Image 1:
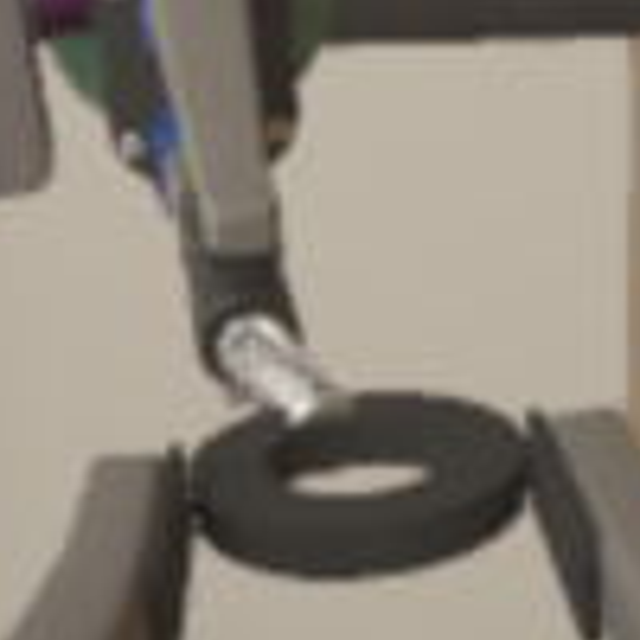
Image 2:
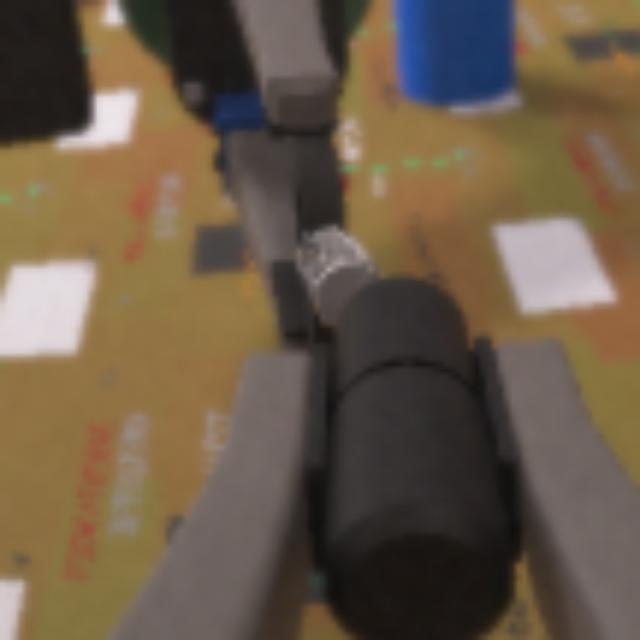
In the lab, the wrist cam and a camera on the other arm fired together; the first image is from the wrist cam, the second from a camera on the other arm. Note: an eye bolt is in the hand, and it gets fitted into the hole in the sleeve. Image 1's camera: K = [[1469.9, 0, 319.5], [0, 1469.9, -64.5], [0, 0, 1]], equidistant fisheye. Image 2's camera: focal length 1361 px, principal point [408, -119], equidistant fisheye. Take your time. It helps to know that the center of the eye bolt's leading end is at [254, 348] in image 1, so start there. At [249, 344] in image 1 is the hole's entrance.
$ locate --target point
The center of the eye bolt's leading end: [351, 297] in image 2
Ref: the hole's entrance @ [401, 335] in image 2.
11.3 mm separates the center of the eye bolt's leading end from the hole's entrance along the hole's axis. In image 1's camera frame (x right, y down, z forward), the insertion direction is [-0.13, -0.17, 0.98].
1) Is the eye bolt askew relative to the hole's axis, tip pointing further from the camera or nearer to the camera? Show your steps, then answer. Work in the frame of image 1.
Tip at [254, 348]
50 mm back along its center line: [406, 536]
If it were straight, that would be at [314, 619]
The difference has a component of 54.3 px nearer to the camera
At about 10.13 px/mm, that's 54.3 / 10.13 = 5.4 mm
Its rear end leans asin(5.4 / 50) = 6° that way, so its tip points further from the camera
Answer: further
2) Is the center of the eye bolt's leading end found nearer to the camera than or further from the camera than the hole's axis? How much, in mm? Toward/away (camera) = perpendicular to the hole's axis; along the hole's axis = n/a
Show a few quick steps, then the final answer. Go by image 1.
Image 1: tip at [254, 348], hole at [249, 344]
Image 2: tip at [351, 297], hole at [401, 335]
Let g be the gap along the axis, d the offset away from image 1's camera, and s the offset to the right in image 1
s ≈ 0.4 mm
In image 1 it looks 0.6 mm out along the axis: 0.44 g + 0.9 d = 0.6
In image 2 it looks -4.9 mm across the axis (right is positive): 0.99 d - 0.11 s = -4.9
Solving: g = 11.4 mm, d = -4.9 mm
Answer: nearer, 4.9 mm
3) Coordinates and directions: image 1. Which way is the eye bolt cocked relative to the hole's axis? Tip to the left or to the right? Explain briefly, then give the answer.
Tip at [254, 348]
50 mm back along its center line: [406, 536]
If it were straight, that would be at [314, 619]
The difference has a component of 107.7 px to the right
At about 12.89 px/mm, that's 107.7 / 12.89 = 8.4 mm
Its rear end leans asin(8.4 / 50) = 10° that way, so its tip points to the left
Answer: left
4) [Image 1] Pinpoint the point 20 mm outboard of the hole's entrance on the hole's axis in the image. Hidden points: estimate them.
[267, 426]
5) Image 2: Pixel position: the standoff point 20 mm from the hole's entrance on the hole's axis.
[396, 268]
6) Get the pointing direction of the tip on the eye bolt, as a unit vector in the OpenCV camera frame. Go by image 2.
[0.15, -0.11, -0.98]
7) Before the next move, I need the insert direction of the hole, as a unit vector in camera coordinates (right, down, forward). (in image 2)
[0.03, 0.05, -1.00]
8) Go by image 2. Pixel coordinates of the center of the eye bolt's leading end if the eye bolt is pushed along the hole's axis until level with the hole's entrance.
[350, 337]
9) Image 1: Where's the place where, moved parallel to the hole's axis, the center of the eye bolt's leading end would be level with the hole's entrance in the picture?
[245, 306]
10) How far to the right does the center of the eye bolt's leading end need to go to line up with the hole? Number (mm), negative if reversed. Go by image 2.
4.9
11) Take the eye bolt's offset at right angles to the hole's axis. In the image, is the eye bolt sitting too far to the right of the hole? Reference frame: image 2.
No
